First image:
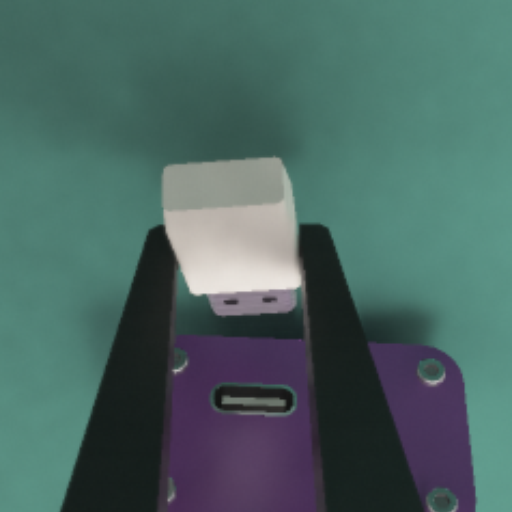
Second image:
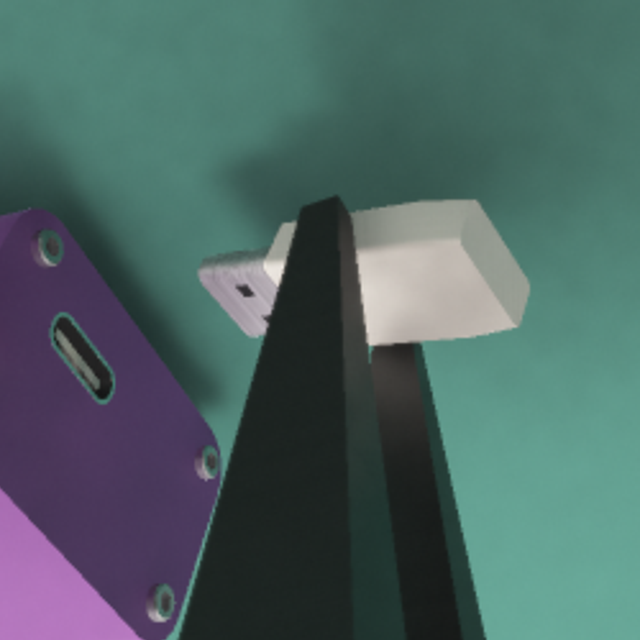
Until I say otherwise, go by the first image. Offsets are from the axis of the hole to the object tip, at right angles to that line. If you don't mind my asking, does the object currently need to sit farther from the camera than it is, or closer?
closer
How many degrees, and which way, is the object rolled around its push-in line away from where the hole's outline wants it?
3° counterclockwise.
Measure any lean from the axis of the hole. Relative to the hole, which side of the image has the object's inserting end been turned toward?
Right
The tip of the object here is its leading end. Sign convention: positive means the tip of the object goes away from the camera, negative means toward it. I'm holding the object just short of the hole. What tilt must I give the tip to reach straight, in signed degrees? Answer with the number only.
-11
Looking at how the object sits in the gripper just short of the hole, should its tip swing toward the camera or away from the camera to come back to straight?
Its tip should swing 11° toward the camera.
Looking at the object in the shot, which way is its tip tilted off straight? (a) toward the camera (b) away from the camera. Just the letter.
b
